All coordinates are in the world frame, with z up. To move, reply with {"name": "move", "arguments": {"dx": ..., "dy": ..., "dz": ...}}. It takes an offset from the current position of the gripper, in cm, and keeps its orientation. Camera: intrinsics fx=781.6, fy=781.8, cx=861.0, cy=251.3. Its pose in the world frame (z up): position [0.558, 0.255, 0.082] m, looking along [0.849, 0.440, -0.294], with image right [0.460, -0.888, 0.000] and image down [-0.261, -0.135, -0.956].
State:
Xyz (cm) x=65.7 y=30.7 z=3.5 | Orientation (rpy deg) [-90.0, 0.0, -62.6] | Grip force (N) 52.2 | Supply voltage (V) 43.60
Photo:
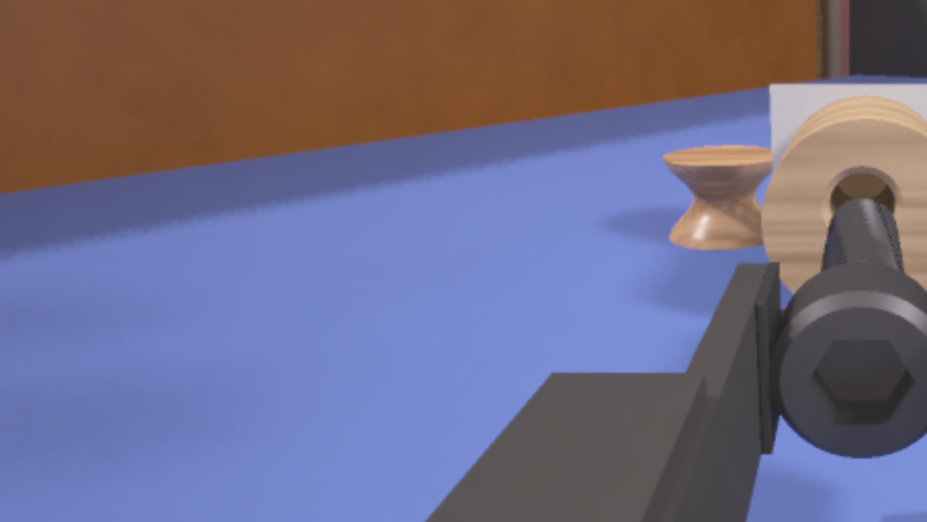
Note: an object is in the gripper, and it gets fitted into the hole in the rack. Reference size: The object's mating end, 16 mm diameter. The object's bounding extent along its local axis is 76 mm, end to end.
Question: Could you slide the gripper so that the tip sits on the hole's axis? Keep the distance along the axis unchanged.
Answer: {"name": "move", "arguments": {"dx": 0.0, "dy": 0.0, "dz": 0.0}}
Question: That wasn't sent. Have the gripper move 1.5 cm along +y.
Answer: {"name": "move", "arguments": {"dx": 0.0, "dy": 1.5, "dz": 0.0}}
